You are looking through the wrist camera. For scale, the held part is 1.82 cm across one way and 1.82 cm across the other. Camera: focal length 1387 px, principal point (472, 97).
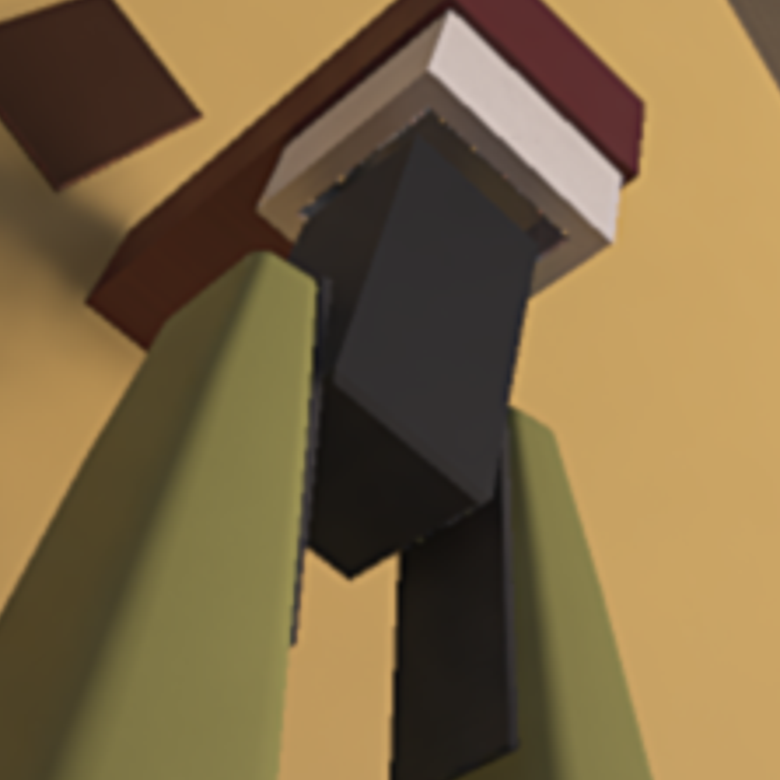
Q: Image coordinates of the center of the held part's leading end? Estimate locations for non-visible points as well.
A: (420, 230)
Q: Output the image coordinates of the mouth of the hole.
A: (431, 226)
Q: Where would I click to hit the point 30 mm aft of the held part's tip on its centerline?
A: (359, 429)
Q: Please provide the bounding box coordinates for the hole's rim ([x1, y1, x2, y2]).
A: [299, 110, 566, 330]
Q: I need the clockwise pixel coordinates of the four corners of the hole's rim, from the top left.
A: (299, 213), (429, 110), (566, 239), (433, 330)
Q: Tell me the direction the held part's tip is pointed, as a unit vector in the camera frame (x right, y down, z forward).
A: [0.15, -0.52, 0.84]
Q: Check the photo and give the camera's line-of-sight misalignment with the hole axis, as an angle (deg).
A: 38°
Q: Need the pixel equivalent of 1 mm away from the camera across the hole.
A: 7.3
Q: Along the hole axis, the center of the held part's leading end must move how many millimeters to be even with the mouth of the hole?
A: 1.1 mm
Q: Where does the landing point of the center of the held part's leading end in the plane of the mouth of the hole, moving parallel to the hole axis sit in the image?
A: (422, 224)
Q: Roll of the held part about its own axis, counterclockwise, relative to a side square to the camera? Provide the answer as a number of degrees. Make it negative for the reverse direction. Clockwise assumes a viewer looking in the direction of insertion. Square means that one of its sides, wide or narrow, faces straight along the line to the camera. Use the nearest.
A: -30
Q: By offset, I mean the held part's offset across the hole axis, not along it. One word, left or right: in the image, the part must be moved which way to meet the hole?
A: right
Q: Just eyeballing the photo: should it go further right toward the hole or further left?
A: It should go further right.
